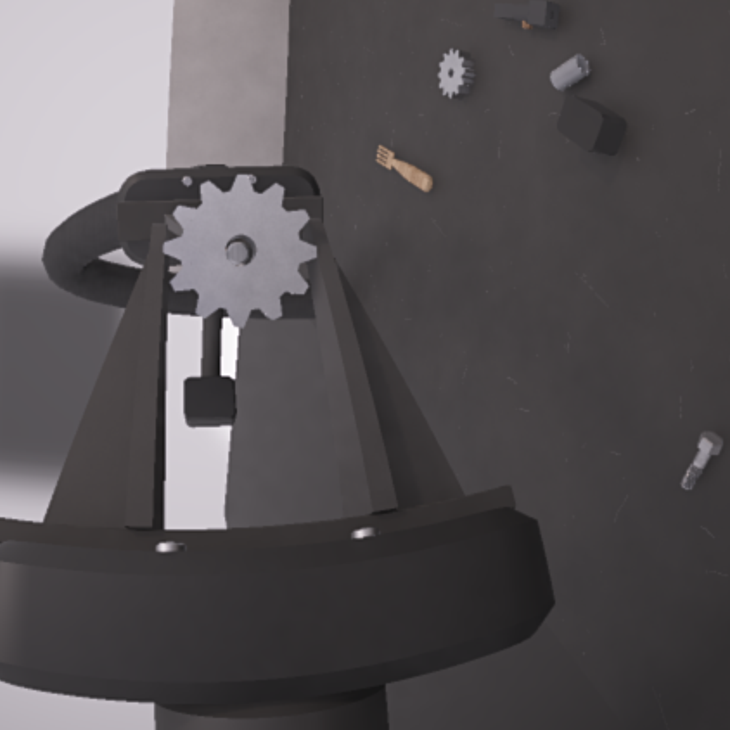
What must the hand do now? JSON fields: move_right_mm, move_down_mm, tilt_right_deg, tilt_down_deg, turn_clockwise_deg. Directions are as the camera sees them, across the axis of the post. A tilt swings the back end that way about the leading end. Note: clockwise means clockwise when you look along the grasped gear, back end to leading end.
{"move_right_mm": 0.0, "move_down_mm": 0.0, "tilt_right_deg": 1, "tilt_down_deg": 1, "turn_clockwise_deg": 0}

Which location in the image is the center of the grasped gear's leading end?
(238, 253)

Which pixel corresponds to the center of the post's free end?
(238, 253)

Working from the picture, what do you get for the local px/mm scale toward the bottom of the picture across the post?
3.3

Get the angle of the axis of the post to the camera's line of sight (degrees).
5

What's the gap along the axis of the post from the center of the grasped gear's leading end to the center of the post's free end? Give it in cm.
Unclear from nearly end-on: roughly 0.00 to 1.20 cm. A side view would help.

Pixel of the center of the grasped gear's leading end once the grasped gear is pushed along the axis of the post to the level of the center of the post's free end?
(238, 253)
